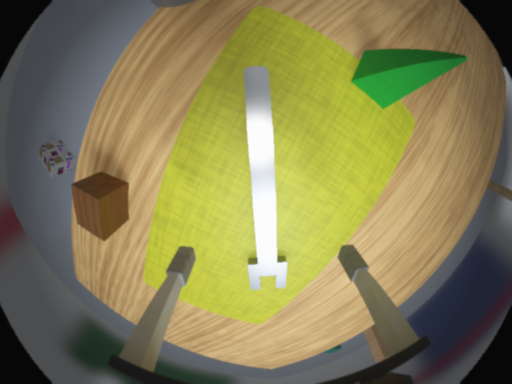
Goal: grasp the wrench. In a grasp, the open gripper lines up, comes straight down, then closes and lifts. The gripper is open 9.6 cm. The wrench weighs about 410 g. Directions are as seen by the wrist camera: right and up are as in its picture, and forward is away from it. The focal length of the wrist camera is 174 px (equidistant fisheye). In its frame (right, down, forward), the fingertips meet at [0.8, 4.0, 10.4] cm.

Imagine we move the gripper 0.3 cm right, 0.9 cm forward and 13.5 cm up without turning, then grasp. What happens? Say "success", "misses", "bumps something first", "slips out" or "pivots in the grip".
pivots in the grip
